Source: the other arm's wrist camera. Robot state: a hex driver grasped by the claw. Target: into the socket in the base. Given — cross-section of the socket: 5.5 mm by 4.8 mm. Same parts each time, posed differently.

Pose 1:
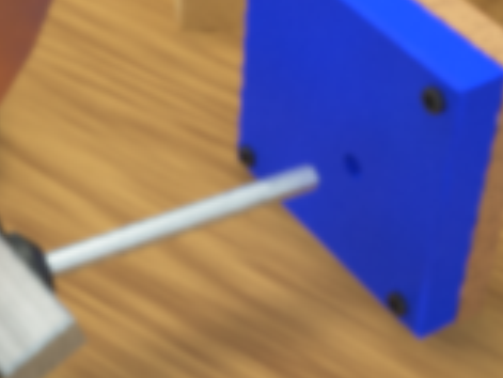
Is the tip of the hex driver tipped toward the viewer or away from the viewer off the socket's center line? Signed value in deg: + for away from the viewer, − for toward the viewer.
-4
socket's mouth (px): (352, 165)
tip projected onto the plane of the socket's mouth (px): (352, 158)

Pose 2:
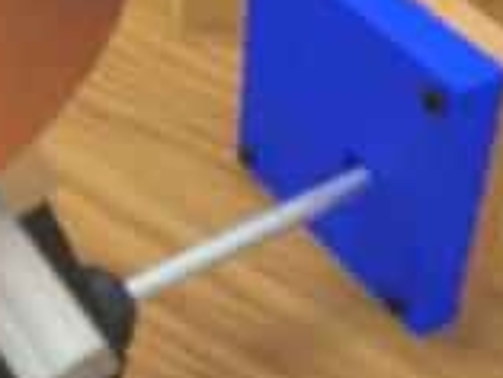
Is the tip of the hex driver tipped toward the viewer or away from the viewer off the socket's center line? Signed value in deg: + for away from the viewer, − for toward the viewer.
1
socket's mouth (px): (352, 165)
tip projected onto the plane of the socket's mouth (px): (367, 177)

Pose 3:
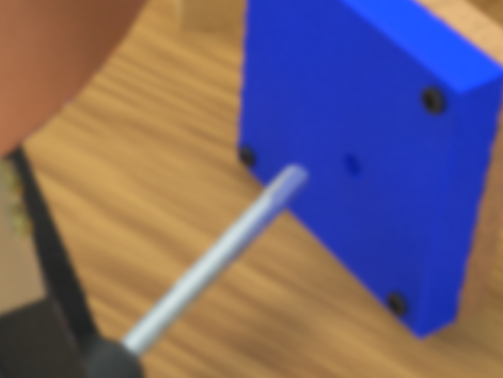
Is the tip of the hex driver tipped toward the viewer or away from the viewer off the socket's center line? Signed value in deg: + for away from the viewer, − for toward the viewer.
11
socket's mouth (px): (352, 165)
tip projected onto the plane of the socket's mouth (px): (342, 155)

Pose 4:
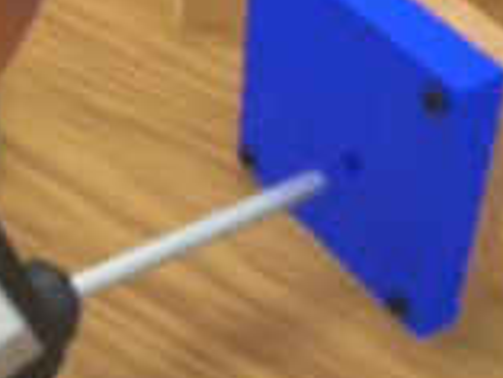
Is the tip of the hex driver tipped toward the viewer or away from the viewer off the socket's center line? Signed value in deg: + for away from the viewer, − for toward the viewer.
0
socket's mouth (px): (352, 165)
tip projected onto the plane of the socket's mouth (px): (352, 165)

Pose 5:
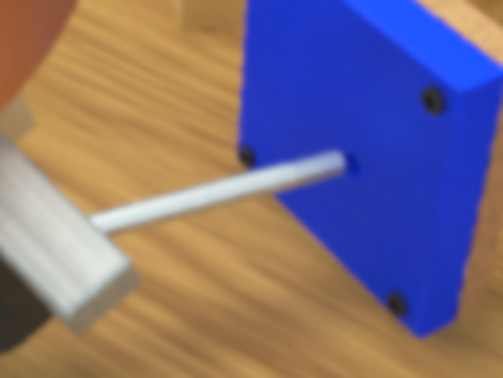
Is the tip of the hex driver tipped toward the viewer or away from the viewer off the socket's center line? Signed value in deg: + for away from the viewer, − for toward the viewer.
-7
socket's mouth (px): (352, 165)
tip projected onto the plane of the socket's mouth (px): (357, 153)

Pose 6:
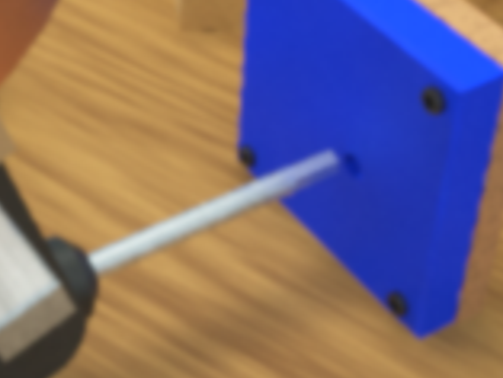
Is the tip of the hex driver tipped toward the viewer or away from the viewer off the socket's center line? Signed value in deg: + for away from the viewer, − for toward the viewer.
0
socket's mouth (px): (352, 165)
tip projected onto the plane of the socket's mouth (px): (342, 157)

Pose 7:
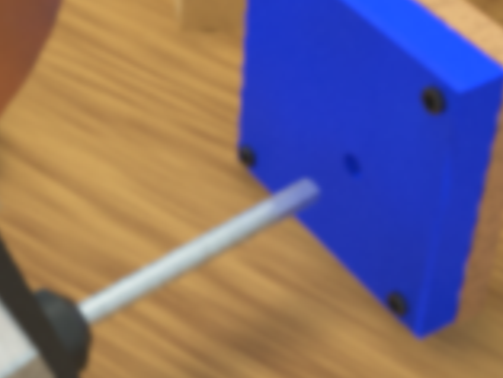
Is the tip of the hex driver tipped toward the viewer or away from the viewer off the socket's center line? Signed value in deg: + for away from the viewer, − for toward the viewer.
3
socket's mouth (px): (352, 165)
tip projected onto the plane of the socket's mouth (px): (351, 171)

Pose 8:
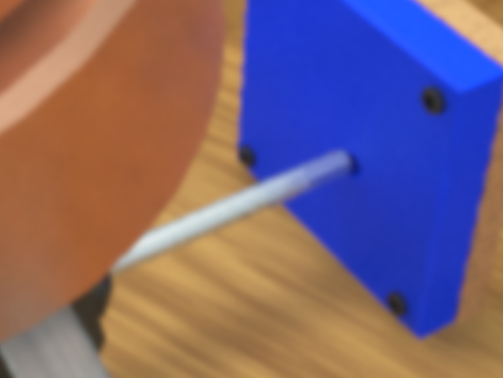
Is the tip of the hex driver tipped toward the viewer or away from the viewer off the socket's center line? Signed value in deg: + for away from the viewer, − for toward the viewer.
0
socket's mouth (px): (352, 165)
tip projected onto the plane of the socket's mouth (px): (345, 160)
